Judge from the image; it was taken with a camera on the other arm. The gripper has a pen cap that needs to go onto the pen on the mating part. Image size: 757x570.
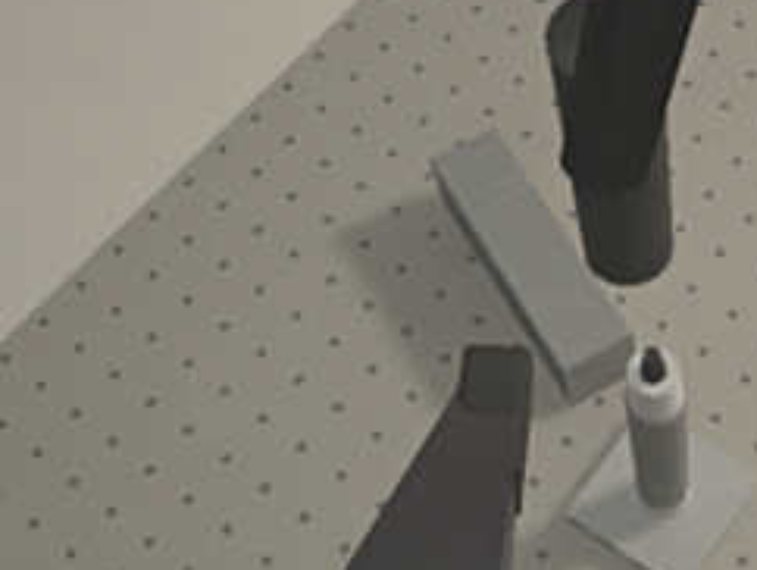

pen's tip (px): (651, 354)
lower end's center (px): (628, 248)
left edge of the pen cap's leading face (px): (583, 252)
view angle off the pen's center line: 26°
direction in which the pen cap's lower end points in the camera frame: [0.02, 0.40, 0.92]
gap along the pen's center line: 33.3 mm
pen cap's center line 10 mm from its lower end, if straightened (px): (624, 209)
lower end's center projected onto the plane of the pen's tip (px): (639, 352)
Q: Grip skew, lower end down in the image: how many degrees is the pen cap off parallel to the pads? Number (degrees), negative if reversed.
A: 0
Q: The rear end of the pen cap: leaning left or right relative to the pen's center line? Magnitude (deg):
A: 0°
